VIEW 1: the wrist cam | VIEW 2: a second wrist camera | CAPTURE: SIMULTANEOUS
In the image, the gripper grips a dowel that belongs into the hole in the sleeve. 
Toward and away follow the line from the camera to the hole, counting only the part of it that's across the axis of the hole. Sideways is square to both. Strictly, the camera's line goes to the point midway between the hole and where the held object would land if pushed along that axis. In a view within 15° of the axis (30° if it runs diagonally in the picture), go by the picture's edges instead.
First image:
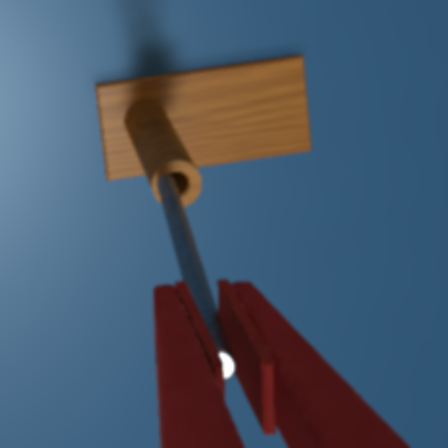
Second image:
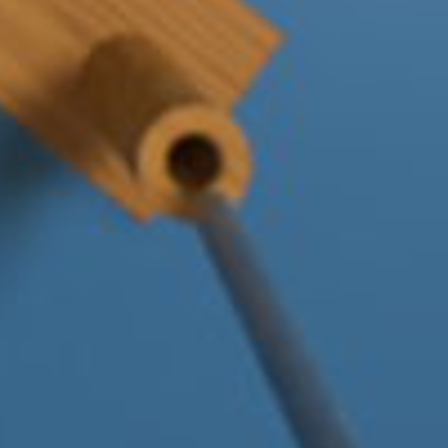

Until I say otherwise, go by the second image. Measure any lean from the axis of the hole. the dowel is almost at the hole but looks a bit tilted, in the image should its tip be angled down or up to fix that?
its tip should be angled down.

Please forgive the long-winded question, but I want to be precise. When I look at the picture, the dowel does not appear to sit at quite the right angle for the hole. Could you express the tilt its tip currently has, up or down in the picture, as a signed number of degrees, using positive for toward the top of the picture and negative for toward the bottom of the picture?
+12.4°

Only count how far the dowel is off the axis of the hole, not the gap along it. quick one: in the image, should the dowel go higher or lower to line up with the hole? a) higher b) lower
a

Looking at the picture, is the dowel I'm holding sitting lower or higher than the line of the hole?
lower
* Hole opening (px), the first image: x=176, y=184
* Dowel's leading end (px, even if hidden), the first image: x=166, y=183
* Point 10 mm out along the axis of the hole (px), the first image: x=189, y=210
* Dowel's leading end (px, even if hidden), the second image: x=209, y=207
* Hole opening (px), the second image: x=194, y=164
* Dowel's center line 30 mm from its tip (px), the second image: x=301, y=395
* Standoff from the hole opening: 2 mm
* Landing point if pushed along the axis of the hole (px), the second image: x=203, y=199
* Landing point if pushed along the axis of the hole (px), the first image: x=163, y=177

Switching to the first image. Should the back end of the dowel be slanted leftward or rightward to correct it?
It should be slanted rightward.
